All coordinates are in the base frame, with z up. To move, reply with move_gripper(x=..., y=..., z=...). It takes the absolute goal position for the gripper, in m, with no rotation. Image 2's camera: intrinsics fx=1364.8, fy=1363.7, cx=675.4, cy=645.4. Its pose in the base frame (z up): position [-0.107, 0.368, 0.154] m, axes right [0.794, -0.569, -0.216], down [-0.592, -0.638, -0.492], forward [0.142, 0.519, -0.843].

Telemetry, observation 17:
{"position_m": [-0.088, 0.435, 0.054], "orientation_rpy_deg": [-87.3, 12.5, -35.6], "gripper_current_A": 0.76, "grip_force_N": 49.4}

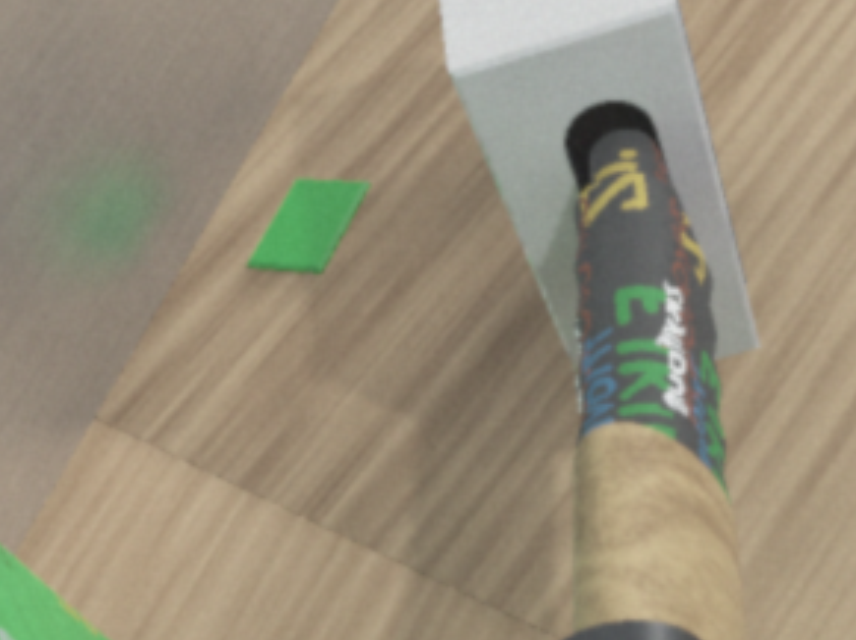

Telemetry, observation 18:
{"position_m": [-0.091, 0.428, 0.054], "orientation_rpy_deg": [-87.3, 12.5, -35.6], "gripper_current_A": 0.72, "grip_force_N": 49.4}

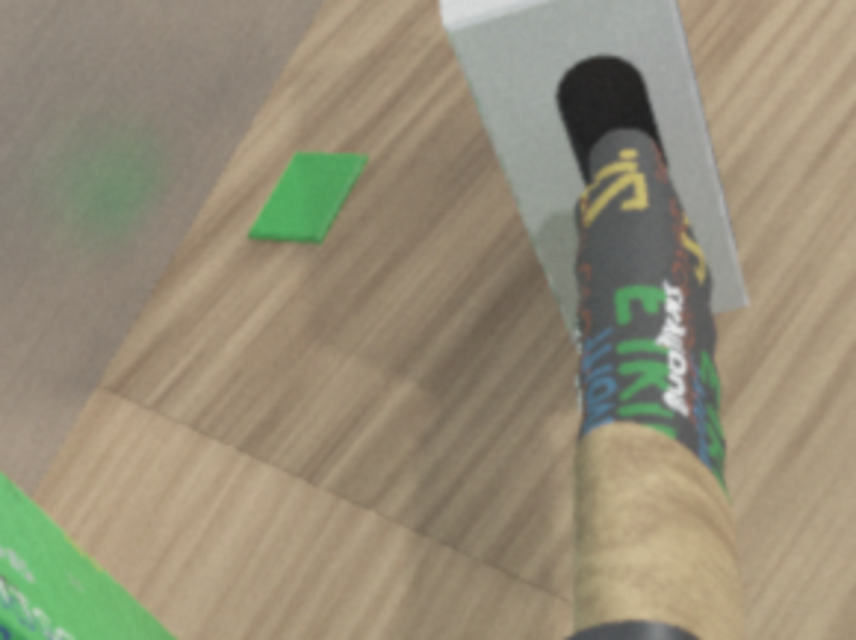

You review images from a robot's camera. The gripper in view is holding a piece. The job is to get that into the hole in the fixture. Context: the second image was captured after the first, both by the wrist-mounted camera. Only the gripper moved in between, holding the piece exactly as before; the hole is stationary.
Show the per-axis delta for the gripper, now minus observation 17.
[-0.003, -0.007, 0.000]
